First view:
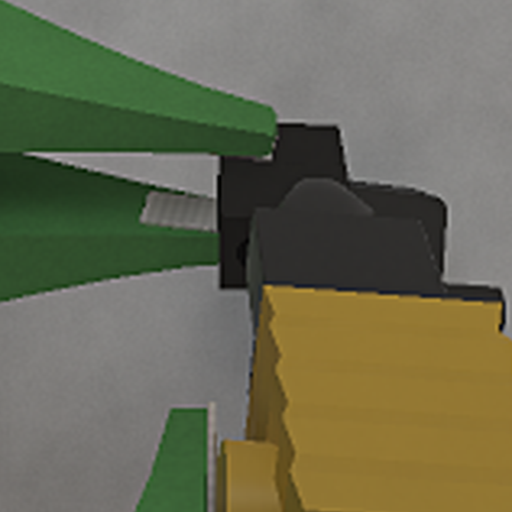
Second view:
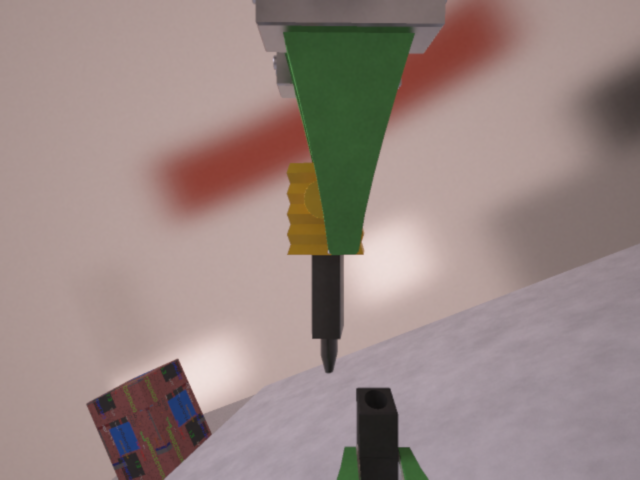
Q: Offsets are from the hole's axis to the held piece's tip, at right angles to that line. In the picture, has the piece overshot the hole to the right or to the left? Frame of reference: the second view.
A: It has overshot to the left.

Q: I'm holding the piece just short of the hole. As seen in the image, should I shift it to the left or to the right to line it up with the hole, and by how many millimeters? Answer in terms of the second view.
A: To the right, 13.7 mm

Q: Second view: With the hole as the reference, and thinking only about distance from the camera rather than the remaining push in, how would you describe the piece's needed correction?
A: Closer to the camera

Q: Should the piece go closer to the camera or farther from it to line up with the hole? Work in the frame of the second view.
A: Closer

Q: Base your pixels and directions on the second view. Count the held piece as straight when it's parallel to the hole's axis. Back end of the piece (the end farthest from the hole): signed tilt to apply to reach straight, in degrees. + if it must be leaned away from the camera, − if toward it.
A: -3°

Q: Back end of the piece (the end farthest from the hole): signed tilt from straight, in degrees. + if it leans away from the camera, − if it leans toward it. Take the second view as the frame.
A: 3°

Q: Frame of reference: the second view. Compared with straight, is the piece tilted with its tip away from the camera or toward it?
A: It's tilted with its tip toward the camera.

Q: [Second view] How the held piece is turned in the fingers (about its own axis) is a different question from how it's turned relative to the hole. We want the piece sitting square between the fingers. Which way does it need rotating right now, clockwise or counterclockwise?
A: It needs rotating counterclockwise, by 7°.

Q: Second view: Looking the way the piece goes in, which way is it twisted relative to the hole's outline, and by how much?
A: Clockwise, 4°

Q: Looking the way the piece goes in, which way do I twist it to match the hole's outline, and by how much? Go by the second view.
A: Counterclockwise, 4°
